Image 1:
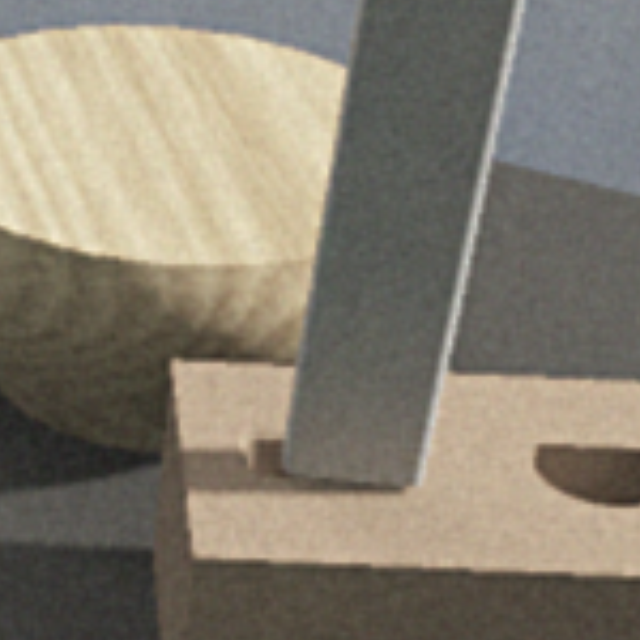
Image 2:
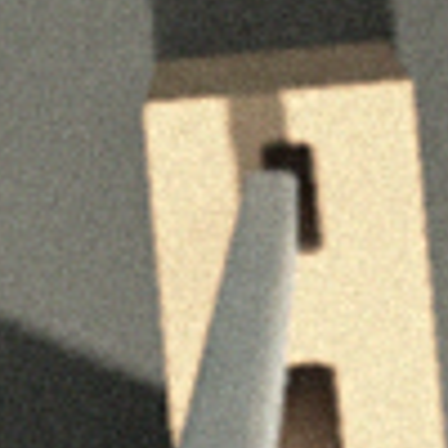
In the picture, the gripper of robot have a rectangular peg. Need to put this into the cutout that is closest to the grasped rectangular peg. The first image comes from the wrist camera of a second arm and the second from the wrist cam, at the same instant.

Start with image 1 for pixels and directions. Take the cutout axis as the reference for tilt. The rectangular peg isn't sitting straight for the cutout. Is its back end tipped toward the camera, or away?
Toward

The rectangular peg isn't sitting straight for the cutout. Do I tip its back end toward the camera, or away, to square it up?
Away

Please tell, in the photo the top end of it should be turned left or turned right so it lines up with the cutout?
left

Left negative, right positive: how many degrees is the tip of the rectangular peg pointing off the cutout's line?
-2°

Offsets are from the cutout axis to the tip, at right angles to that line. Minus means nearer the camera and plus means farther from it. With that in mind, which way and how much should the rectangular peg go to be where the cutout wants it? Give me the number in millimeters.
+3 mm

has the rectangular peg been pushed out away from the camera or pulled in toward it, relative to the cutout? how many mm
pulled in toward the camera, 3 mm
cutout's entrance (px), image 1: [318, 454]
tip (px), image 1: [352, 460]
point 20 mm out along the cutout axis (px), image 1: [336, 313]
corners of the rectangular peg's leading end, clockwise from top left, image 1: [282, 432], [418, 446], [423, 488], [284, 474]
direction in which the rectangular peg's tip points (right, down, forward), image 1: [-0.09, 0.85, 0.52]
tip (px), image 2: [271, 224]
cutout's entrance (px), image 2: [291, 196]
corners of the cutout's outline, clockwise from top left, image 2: [259, 145], [313, 140], [323, 247], [269, 252]
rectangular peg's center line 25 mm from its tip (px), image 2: [259, 290]
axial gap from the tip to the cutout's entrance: 2 mm
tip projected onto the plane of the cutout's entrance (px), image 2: [270, 220]
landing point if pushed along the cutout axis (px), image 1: [350, 472]

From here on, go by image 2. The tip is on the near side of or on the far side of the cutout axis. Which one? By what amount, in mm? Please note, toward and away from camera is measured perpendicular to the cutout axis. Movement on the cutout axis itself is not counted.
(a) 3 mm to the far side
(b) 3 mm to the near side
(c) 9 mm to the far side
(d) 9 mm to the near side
a
